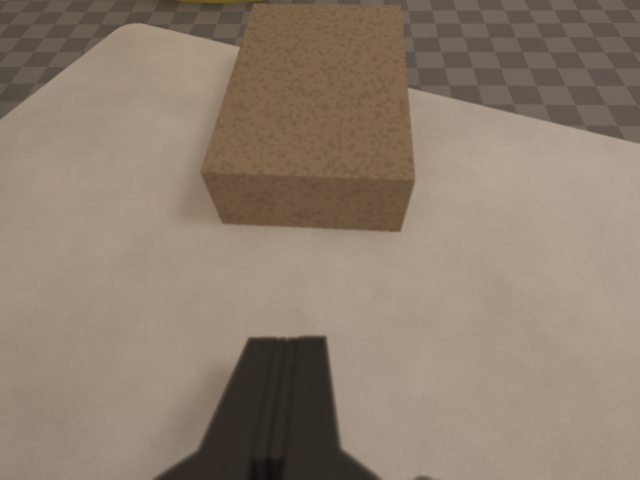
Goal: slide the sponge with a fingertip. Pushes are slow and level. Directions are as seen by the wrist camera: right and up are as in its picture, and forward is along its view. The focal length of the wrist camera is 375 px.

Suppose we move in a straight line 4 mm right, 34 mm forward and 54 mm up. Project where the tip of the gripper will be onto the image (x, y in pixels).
(308, 182)

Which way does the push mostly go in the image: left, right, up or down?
up

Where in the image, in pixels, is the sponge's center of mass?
(319, 105)

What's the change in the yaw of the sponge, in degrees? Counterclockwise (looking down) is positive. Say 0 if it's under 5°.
0
